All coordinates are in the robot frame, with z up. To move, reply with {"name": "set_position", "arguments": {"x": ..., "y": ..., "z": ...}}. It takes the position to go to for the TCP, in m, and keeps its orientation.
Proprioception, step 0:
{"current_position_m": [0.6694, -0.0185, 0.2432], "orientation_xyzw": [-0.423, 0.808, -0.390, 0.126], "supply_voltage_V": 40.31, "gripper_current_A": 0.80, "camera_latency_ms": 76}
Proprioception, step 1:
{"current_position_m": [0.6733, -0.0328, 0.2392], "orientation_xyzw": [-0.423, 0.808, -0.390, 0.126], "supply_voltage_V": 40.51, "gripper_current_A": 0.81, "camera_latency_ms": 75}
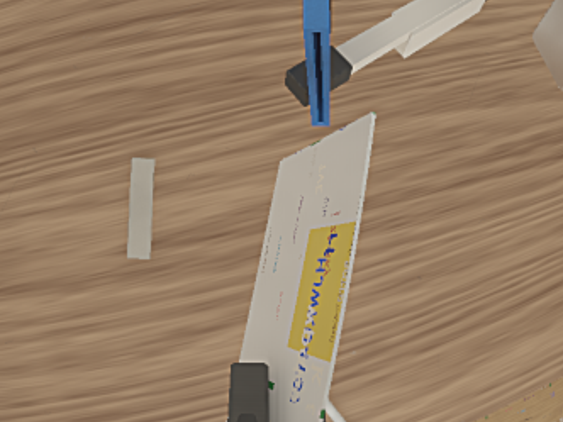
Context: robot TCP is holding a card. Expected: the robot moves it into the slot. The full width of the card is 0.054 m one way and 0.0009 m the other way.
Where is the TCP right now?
[0.6733, -0.0328, 0.2392]

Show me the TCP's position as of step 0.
[0.6694, -0.0185, 0.2432]
